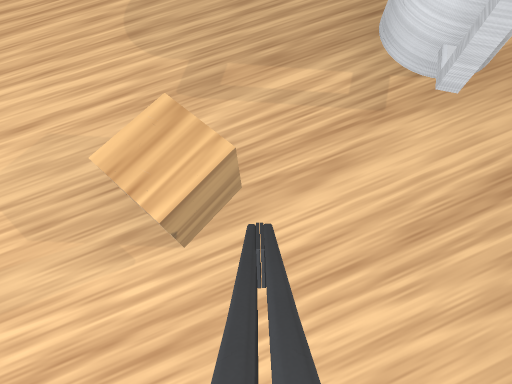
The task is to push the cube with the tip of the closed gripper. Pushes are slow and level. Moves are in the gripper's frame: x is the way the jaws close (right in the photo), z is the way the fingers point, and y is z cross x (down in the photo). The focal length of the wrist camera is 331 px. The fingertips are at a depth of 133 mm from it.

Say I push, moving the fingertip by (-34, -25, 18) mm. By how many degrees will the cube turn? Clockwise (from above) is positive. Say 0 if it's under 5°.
0

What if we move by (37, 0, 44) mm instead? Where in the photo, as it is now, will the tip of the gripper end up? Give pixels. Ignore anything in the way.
(329, 204)

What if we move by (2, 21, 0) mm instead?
(266, 284)

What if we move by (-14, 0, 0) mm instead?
(225, 239)

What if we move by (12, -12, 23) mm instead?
(285, 193)

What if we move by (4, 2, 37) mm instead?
(267, 213)

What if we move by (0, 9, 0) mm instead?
(260, 260)

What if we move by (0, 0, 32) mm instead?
(259, 214)
